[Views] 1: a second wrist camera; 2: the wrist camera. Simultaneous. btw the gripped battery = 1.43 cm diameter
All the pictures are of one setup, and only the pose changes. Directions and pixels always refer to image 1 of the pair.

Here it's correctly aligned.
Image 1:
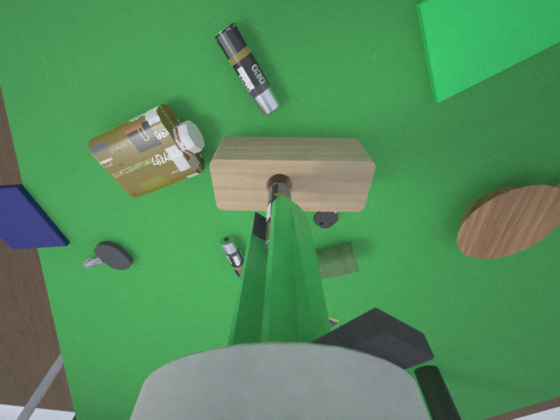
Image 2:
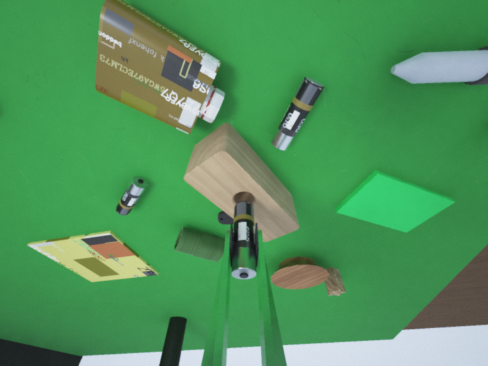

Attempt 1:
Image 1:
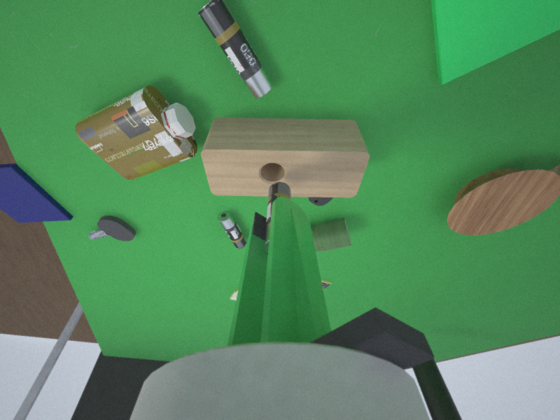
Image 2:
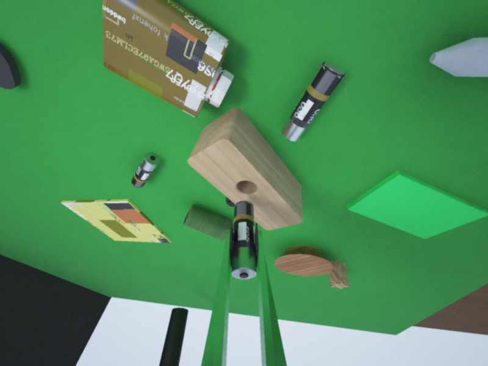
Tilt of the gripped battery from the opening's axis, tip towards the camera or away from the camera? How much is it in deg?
Away, 11°

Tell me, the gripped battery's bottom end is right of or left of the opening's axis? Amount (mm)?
Right, 4.9 mm

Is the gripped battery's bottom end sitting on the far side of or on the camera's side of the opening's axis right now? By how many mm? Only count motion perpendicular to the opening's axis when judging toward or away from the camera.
Far side, 3.8 mm

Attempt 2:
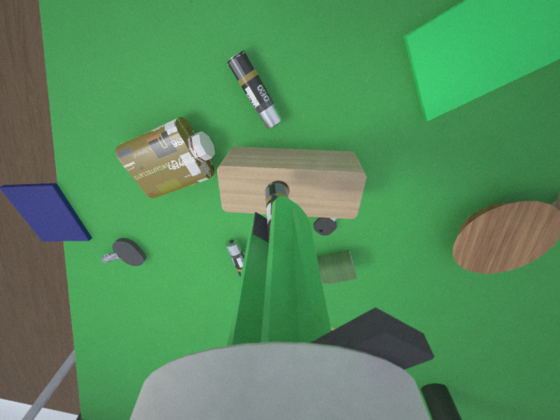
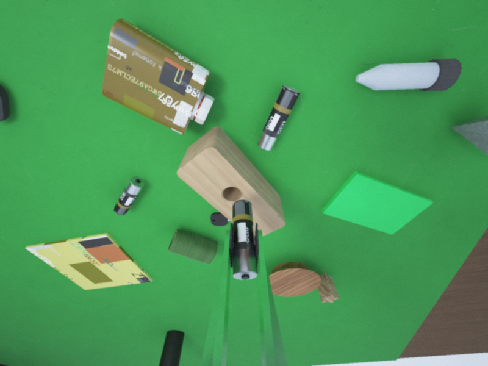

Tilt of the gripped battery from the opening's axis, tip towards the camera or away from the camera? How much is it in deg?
Towards, 3°

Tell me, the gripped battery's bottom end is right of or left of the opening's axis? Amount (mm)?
Left, 1.9 mm

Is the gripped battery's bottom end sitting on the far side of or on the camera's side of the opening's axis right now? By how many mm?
Camera's side, 11.0 mm

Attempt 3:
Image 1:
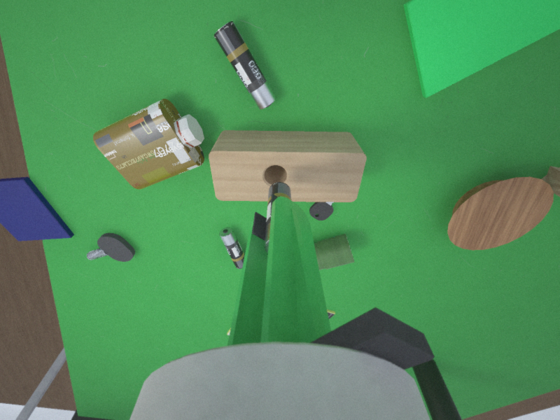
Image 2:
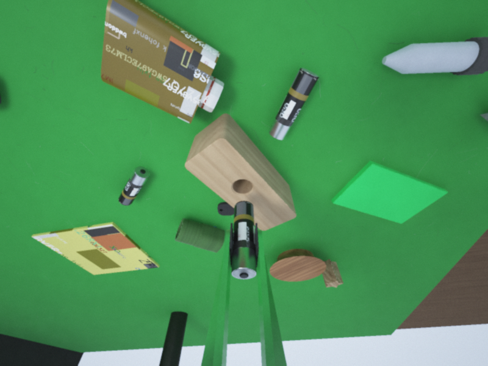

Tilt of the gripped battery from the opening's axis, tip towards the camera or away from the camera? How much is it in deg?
0°

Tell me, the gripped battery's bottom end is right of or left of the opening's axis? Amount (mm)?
Right, 2.9 mm

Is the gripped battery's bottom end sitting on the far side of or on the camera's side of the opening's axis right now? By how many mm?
Far side, 0.8 mm

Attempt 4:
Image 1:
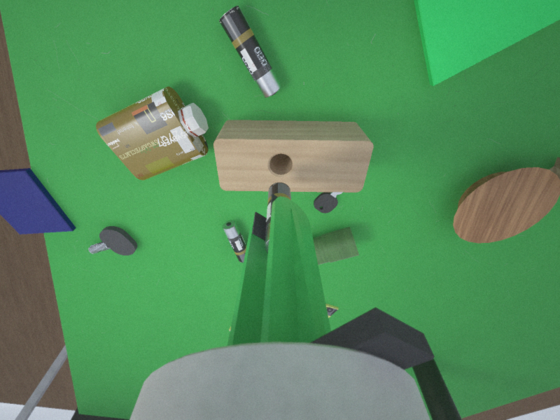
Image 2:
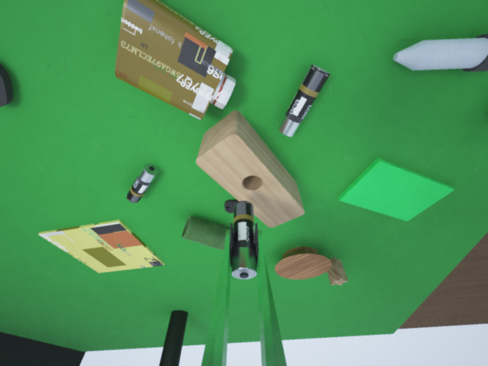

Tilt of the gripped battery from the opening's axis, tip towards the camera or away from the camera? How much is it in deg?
0°

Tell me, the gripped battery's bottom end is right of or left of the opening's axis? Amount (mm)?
Left, 1.1 mm

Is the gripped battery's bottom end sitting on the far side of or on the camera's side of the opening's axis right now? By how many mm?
Far side, 8.1 mm
